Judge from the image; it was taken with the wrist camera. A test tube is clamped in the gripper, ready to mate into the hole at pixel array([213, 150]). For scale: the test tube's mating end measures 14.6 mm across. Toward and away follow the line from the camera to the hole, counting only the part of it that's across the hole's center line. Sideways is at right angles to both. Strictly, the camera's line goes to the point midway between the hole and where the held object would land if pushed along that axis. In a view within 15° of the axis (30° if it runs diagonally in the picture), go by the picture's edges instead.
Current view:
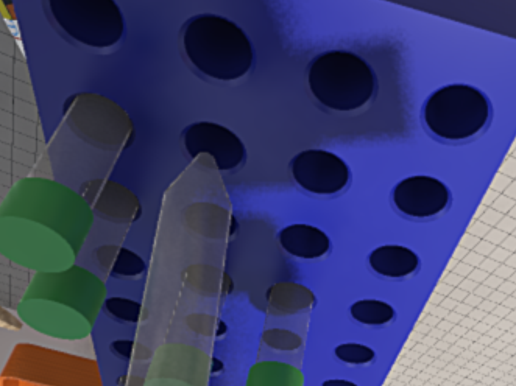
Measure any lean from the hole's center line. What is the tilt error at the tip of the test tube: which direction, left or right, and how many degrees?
Left, 8°

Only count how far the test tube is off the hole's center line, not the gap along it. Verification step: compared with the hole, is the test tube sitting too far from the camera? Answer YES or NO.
NO

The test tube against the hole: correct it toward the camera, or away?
away

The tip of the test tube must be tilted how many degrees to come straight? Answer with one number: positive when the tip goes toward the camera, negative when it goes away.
-6°

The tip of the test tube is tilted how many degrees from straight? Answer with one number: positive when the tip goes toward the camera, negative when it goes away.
+6°
